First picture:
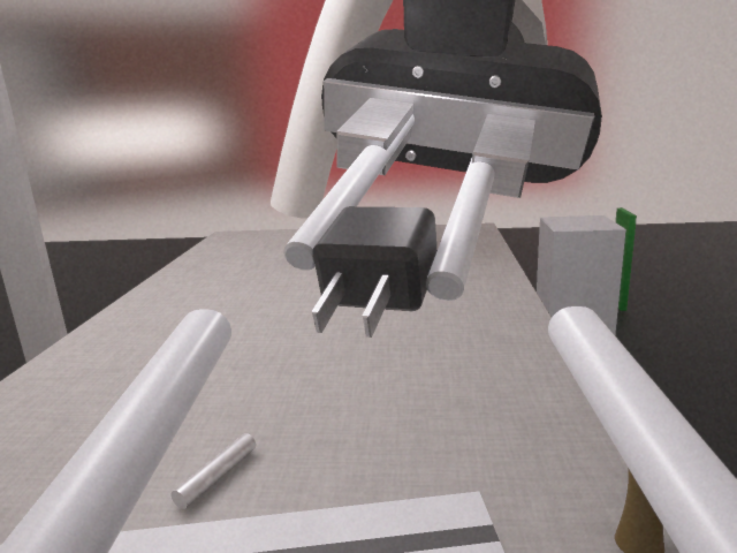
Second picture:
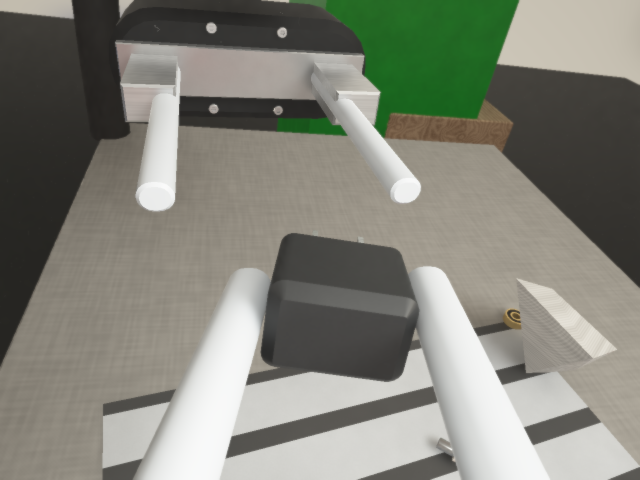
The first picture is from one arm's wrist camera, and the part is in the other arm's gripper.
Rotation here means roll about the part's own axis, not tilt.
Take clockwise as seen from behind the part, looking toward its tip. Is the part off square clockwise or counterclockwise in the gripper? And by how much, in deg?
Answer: clockwise, 10 degrees
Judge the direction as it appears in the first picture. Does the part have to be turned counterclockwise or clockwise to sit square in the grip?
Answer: clockwise
